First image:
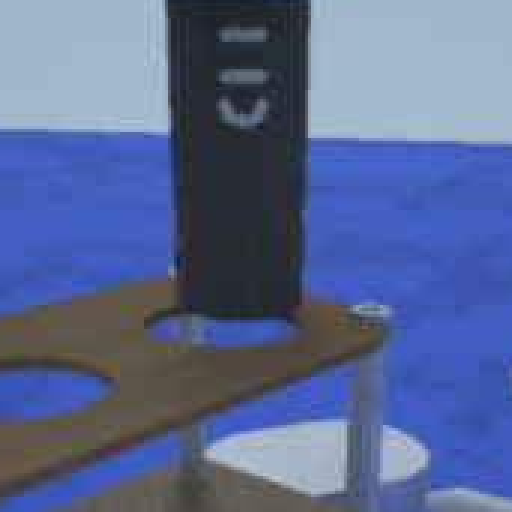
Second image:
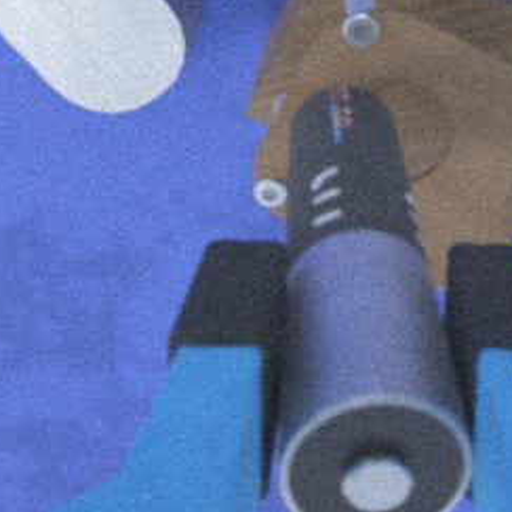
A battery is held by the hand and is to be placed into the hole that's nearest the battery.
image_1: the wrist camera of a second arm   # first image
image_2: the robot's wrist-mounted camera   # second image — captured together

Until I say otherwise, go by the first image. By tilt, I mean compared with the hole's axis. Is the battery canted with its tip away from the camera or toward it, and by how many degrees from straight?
Tip away from the camera, 4°
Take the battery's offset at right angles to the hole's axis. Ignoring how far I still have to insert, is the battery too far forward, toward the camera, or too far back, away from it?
It's too far back.
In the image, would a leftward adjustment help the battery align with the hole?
Yes
